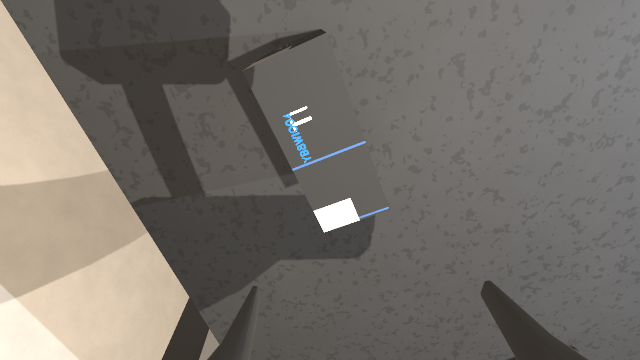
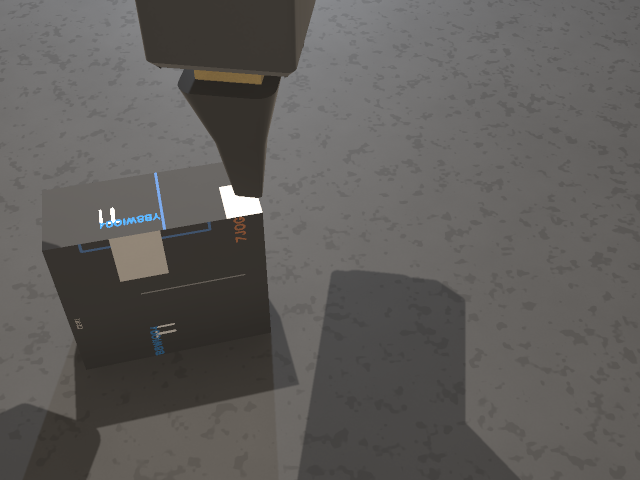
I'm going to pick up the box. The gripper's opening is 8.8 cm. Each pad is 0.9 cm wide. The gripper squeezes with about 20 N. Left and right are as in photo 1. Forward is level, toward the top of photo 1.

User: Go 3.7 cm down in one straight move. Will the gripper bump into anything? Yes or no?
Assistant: No
